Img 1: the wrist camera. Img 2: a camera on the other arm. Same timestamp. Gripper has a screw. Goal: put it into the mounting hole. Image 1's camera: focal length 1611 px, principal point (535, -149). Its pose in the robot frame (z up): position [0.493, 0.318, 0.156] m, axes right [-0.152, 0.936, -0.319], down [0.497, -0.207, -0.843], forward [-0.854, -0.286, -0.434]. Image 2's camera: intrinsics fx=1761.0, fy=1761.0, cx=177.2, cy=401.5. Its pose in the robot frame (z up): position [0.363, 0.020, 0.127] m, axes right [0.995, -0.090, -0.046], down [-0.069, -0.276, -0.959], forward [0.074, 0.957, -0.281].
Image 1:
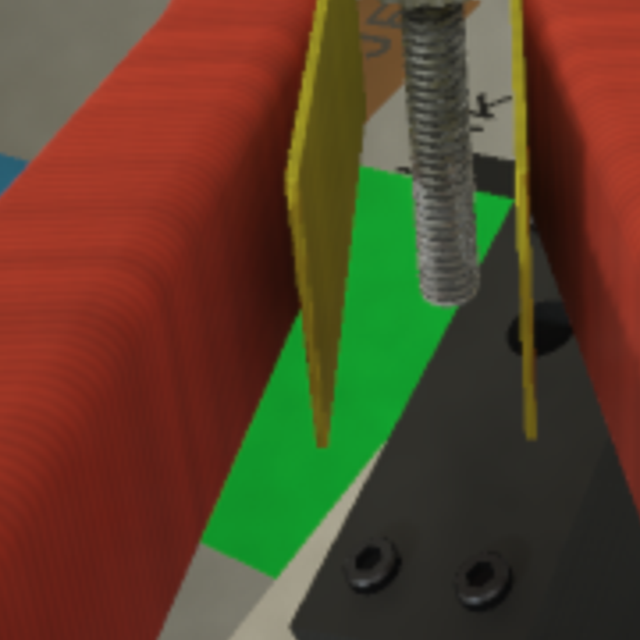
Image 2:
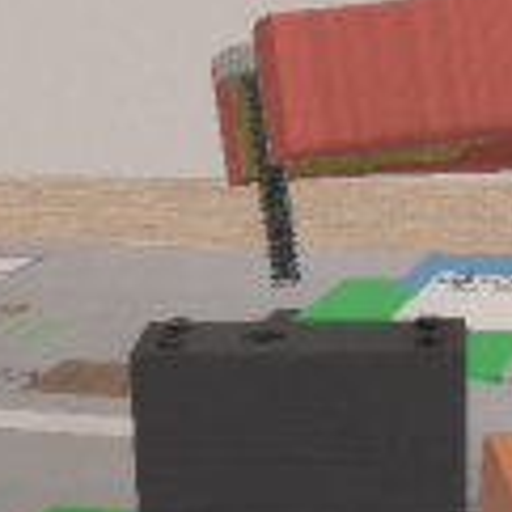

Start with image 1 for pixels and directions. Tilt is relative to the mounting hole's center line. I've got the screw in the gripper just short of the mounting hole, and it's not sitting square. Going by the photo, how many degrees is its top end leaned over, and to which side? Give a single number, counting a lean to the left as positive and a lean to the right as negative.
-17°
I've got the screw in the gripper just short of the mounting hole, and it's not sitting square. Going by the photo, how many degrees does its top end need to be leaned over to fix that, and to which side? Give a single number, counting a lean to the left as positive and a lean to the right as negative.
17°
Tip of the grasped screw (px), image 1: (449, 288)
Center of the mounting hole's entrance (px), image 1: (542, 328)
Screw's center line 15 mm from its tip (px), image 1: (440, 138)
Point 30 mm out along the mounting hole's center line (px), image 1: (418, 50)
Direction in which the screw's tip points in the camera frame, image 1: [0.03, 0.90, 0.44]
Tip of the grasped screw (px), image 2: (287, 285)
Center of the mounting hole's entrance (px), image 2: (263, 336)
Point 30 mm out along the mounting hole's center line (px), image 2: (257, 133)
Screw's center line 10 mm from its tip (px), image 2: (277, 216)
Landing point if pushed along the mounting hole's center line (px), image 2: (289, 343)
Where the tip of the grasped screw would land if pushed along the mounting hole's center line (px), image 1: (484, 362)
